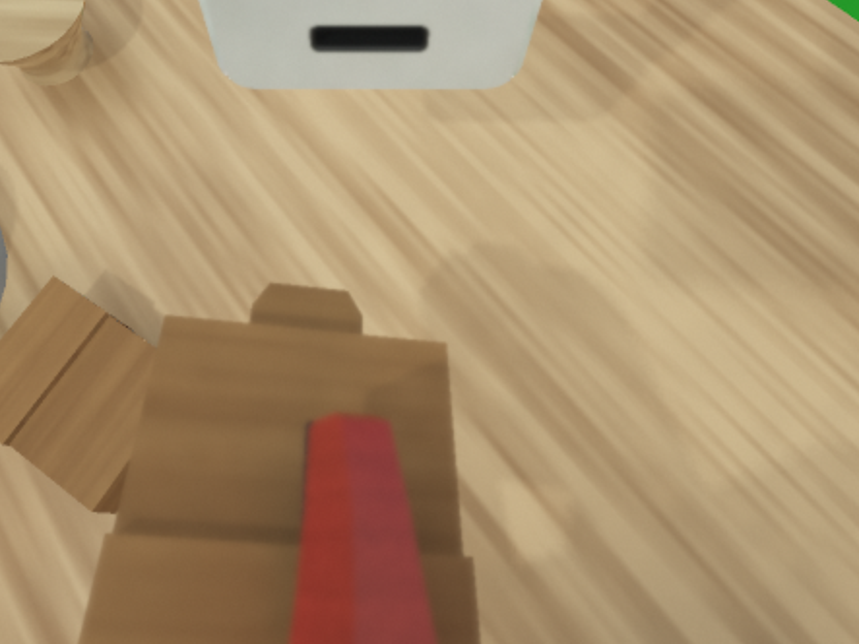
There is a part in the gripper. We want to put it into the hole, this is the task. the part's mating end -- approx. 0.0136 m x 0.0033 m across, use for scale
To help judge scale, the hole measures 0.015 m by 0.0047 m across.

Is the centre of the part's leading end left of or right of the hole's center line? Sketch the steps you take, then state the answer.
Tip at [308, 292], hole at [369, 39]
Gap along the axis ≈ 32.3 mm
Pushed straight in, it lands at [317, 83]
Its miss has a component of 51.2 px left
Scale that way ≈ 7.05 px/mm
Offset = 51.2 / 7.05 = 7.3 mm
Answer: left
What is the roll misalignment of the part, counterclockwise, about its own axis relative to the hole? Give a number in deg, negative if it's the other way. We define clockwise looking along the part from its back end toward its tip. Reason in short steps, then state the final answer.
Across its tip, its midline runs from [269, 288] to [346, 296]
Matched to the hole, that would run from [269, 292] to [347, 292]
So it's rolled about 10° clockwise
Answer: -10
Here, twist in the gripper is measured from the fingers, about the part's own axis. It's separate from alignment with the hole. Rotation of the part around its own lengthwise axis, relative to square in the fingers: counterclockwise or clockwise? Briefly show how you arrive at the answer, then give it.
Across its tip, its midline runs from [269, 288] to [346, 296]
Square in the fingers, that would run from [272, 280] to [343, 303]
So it's rolled about 19° counterclockwise
Answer: counterclockwise
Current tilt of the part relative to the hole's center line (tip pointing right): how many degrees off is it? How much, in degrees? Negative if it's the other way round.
1
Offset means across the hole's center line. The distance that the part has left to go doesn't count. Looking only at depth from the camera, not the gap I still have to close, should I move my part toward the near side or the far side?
Toward the near side.
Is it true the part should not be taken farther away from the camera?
Yes
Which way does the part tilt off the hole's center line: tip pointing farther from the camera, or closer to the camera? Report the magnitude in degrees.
17° farther
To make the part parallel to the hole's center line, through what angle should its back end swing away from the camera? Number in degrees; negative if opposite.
17
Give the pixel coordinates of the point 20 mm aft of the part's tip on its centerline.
[296, 443]
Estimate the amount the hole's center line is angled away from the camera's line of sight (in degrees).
52
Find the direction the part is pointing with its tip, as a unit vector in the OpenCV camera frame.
[0.01, -0.71, 0.70]
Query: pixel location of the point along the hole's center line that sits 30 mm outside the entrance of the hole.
[369, 244]
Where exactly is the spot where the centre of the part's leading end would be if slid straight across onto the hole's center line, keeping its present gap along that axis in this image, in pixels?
[369, 263]
